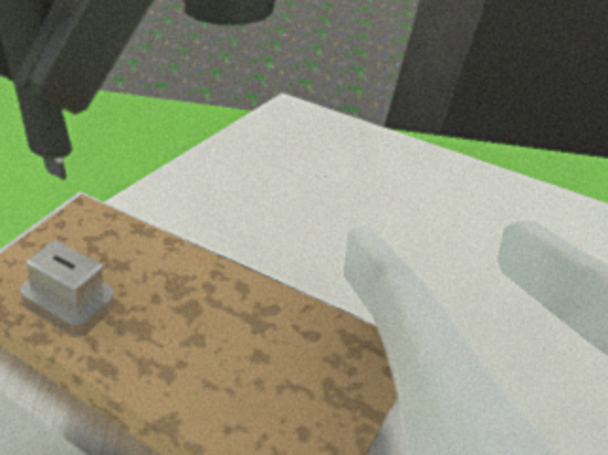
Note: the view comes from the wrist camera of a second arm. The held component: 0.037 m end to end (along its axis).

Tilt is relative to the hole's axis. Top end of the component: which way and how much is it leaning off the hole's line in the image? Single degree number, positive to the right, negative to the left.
-6°
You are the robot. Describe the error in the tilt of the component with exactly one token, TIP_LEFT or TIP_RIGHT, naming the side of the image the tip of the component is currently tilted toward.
TIP_RIGHT
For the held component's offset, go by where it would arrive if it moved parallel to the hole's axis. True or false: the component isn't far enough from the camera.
False
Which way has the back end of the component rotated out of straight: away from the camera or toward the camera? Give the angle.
Toward the camera, 7°
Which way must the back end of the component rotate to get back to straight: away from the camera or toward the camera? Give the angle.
Away from the camera, 7°
